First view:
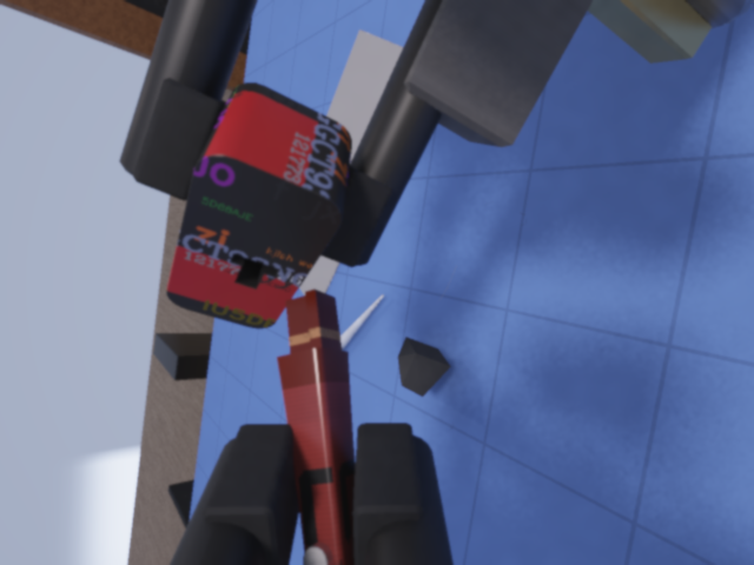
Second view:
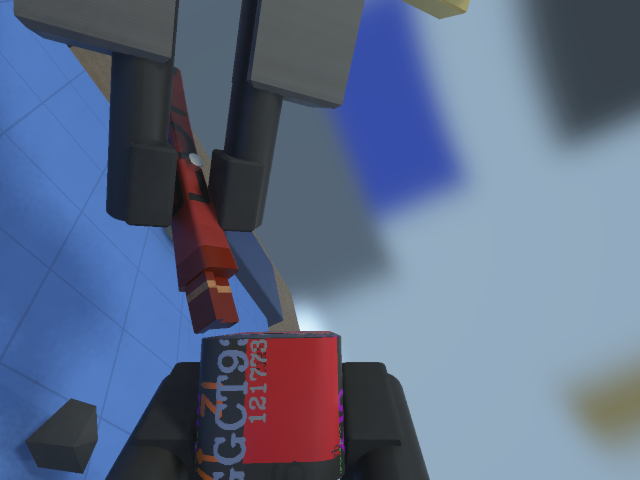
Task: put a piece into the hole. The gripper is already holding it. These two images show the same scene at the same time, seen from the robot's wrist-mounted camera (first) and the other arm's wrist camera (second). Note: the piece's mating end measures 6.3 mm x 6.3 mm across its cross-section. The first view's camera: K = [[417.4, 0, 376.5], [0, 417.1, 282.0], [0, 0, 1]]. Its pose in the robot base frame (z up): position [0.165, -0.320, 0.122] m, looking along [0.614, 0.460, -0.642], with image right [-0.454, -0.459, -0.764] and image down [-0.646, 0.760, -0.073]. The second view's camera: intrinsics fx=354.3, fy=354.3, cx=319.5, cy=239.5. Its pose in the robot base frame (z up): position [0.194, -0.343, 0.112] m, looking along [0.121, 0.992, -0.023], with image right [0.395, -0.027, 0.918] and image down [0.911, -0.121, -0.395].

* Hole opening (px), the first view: x=251, y=274
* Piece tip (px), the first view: x=307, y=297
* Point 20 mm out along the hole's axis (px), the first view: x=213, y=403
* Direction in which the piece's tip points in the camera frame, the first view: [-0.15, -0.94, 0.29]
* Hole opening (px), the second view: x=272, y=333
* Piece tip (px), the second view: x=220, y=325
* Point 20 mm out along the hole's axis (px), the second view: x=274, y=224
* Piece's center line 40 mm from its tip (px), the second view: x=177, y=154
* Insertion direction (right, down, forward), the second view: [0.01, 0.97, -0.23]
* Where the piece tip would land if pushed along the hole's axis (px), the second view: x=220, y=334
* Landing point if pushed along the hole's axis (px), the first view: x=309, y=289
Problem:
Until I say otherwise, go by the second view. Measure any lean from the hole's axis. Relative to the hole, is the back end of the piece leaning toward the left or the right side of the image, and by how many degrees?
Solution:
Toward the left side, 16.8 degrees
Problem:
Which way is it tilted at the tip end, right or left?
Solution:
right
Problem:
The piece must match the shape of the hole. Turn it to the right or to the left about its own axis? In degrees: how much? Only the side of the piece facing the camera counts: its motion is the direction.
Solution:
Right, 38.0 deg
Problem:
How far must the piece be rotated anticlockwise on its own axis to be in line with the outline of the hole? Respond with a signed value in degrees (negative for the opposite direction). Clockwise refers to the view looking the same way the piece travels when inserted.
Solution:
38.0
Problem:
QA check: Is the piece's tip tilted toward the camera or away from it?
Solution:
The tip is tilted 16.0° toward the camera.
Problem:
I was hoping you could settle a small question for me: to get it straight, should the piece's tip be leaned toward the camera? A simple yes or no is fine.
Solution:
No
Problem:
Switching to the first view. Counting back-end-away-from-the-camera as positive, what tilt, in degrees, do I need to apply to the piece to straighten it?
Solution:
-16.1 degrees
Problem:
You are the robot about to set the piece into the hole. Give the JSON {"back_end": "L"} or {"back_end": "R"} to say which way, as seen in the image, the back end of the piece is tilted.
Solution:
{"back_end": "R"}
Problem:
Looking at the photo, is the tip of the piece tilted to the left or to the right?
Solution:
To the left.
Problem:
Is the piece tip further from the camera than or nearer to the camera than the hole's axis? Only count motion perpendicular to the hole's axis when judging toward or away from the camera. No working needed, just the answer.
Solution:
Further
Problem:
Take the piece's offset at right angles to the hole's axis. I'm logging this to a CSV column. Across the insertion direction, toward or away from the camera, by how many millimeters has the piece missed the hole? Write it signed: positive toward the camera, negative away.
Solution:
-0.7
